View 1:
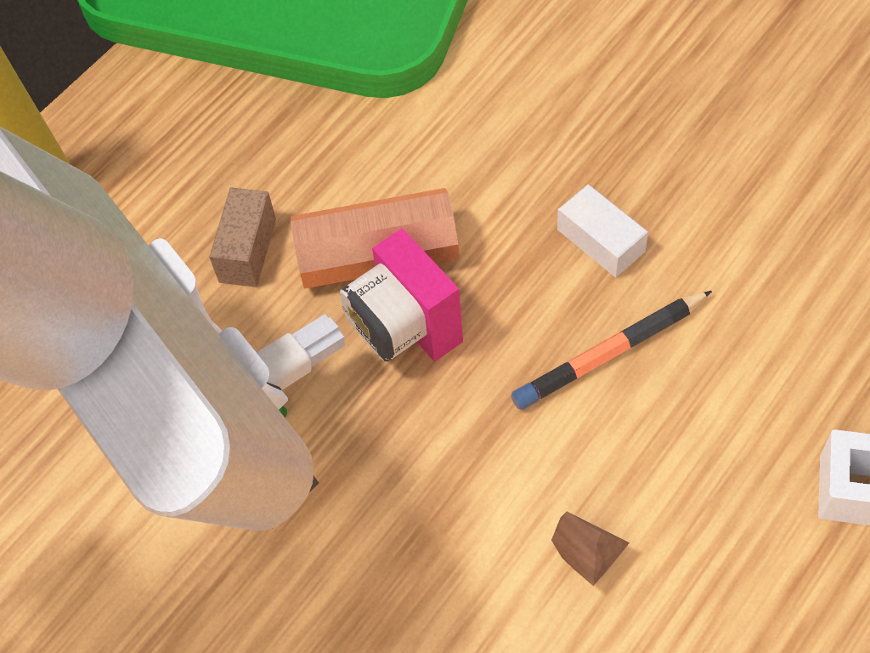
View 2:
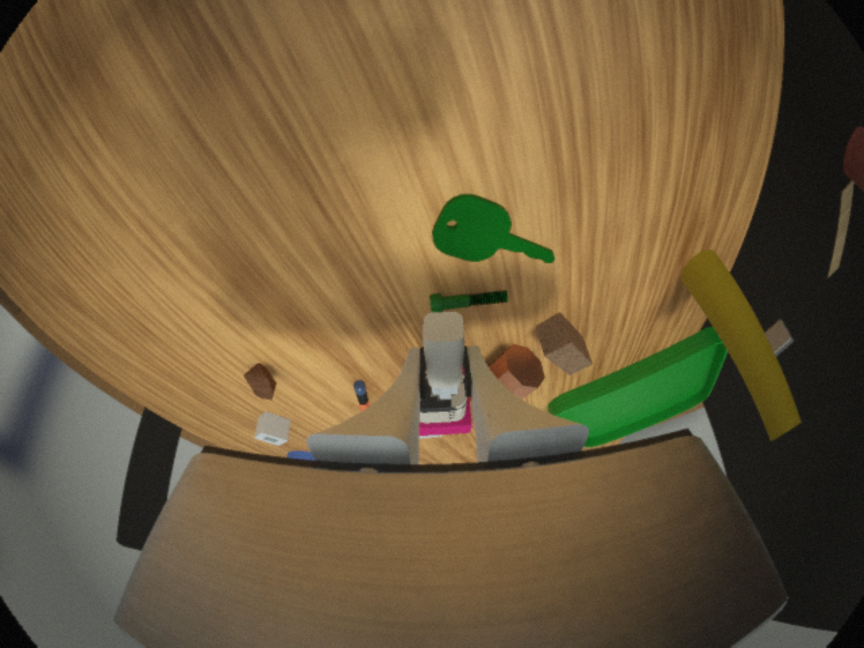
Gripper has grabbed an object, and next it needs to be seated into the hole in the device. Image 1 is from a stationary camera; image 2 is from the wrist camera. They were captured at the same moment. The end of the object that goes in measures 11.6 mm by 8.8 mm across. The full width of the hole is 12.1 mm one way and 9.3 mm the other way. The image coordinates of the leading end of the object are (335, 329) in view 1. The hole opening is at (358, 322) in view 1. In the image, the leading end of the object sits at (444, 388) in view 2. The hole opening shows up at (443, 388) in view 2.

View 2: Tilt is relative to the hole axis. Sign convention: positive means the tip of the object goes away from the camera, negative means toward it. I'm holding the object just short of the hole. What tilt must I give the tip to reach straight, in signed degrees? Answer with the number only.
-5
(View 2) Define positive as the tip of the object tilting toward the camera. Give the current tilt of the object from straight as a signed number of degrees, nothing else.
-5
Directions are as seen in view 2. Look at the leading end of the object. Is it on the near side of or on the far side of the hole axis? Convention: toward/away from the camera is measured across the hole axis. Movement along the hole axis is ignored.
near side
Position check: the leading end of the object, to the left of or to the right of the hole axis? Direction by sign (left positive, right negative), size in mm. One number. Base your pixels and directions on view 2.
-0.7
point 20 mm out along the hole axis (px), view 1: (313, 353)
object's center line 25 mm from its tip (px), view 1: (276, 366)
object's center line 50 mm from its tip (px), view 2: (443, 331)
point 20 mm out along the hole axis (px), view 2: (442, 368)
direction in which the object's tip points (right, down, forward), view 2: [0.04, 0.55, 0.83]
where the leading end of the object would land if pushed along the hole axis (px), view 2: (444, 396)
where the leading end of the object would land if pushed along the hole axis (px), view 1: (356, 315)
